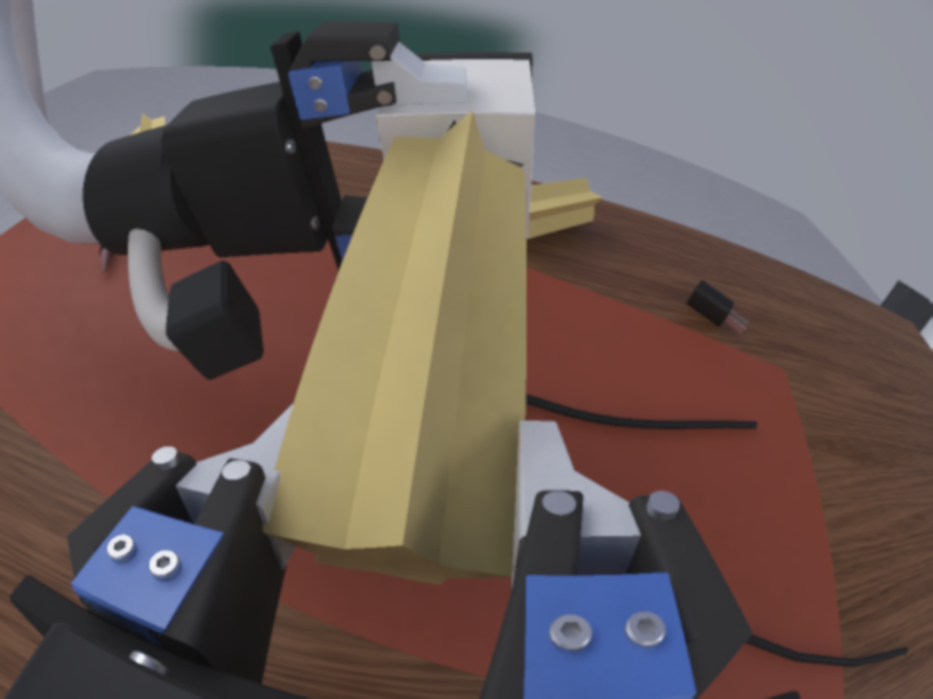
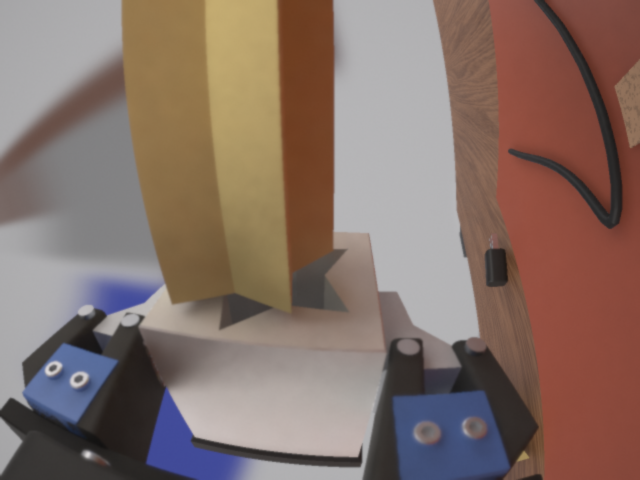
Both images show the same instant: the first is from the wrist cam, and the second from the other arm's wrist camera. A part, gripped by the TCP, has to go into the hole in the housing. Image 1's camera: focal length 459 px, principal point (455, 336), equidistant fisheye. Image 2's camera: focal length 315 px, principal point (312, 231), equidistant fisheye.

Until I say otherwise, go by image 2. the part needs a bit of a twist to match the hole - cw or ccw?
ccw

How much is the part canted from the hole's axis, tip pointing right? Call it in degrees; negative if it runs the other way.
1

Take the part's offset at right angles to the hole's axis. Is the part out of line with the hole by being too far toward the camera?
No

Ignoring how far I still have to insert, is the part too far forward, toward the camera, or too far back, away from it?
It's too far back.
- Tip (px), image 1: (455, 169)
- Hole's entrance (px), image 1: (458, 180)
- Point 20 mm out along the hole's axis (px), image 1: (452, 217)
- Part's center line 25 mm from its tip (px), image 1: (446, 215)
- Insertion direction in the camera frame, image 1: [0.09, -0.80, 0.59]
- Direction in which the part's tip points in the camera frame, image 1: [0.10, -0.79, 0.60]
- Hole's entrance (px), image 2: (273, 272)
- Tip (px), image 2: (247, 262)
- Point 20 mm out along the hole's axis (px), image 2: (268, 196)
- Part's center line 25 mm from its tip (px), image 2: (236, 163)
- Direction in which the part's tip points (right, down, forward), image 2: [0.02, 0.89, 0.45]
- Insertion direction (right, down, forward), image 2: [0.00, 0.89, 0.45]
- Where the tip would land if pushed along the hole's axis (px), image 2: (249, 271)
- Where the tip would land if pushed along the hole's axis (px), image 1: (455, 164)
